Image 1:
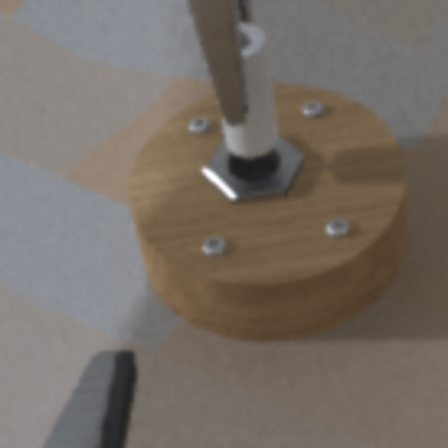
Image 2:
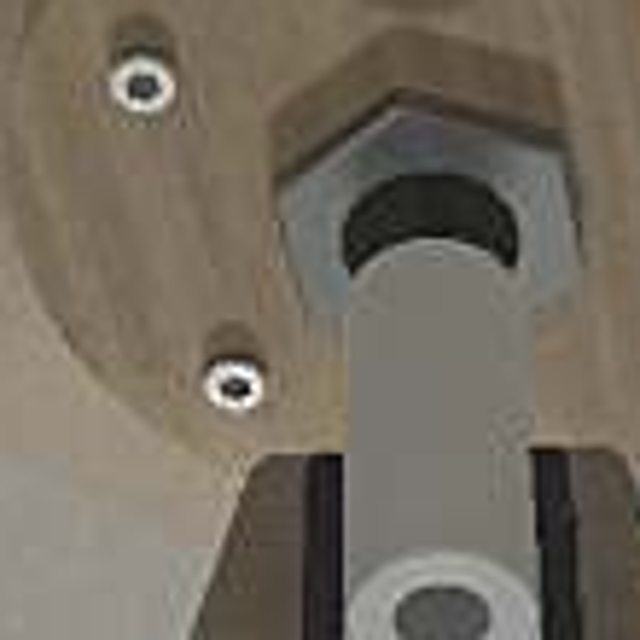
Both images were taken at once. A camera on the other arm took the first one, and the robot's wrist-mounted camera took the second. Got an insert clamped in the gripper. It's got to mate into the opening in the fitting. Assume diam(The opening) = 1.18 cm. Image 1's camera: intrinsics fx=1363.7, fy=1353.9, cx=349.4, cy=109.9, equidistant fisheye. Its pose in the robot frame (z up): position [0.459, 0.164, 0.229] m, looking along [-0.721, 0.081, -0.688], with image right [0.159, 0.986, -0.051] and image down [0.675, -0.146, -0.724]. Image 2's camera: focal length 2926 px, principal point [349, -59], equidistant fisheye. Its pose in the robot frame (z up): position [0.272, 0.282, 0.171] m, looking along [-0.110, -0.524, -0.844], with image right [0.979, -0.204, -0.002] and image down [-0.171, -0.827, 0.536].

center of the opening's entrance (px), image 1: [253, 161]
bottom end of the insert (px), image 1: [252, 138]
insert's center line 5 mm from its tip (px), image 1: [249, 121]
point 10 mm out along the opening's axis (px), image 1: [248, 128]
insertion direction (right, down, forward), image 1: [0.05, 0.72, 0.69]
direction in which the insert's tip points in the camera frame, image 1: [0.05, 0.72, 0.69]
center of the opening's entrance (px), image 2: [430, 242]
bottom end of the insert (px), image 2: [432, 307]
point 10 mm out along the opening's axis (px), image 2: [433, 342]
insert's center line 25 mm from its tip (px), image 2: [441, 588]
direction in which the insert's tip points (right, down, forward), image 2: [0.00, -0.53, 0.85]
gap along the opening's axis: 7.0 mm
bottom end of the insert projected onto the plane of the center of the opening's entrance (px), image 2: [430, 238]
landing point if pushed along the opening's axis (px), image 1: [255, 161]
